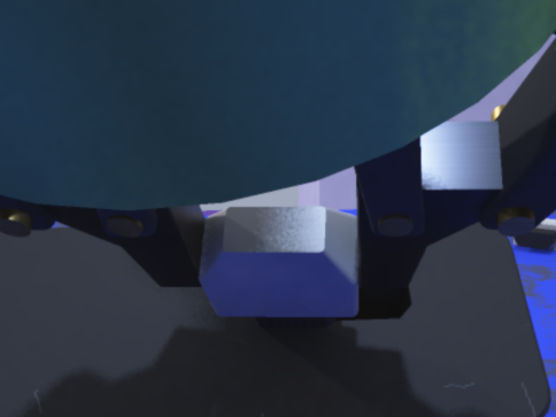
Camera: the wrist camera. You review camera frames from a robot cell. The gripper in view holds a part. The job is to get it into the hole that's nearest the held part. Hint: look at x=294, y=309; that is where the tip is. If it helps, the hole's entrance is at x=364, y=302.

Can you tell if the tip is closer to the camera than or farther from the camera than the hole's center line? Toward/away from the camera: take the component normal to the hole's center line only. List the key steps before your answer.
Tip at x=294, y=309, hole at x=364, y=302
Gap along the axis ≈ 1.4 mm
Pushed straight in, it lands at x=294, y=313
Its miss has a component of 18.8 px closer to the camera
Scale that way ≈ 4.27 px/mm
Offset = 18.8 / 4.27 = 4.4 mm
Final answer: Closer
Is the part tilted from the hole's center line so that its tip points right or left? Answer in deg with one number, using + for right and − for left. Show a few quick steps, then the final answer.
Tip at x=294, y=309
20 mm back along its center line: x=281, y=257
If it were straight, that would be at x=295, y=241
The difference has a component of 11.8 px left
At about 6.14 px/mm, that's 11.8 / 6.14 = 1.9 mm
Its back end leans asin(1.9 / 20) = 5° that way, so its tip points right
Final answer: 5
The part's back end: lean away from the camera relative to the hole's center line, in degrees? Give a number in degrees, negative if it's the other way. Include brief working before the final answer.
Tip at x=294, y=309
20 mm back along its center line: x=281, y=257
If it were straight, that would be at x=295, y=241
The difference has a component of 16.1 px closer to the camera
At about 4.87 px/mm, that's 16.1 / 4.87 = 3.3 mm
Its back end leans asin(3.3 / 20) = 9° that way, so its tip points farther from the camera
Final answer: -9
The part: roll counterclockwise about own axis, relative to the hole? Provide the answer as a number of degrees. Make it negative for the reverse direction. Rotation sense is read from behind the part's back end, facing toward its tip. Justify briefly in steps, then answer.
Across its tip, its midline runs from x=246, y=309 to x=342, y=309
Matched to the hole, that would run from x=246, y=314 to x=341, y=305
So it's rolled about 6° clockwise
Final answer: -6
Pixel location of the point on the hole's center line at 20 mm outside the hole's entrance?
x=377, y=235
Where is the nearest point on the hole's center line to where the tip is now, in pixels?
x=365, y=298
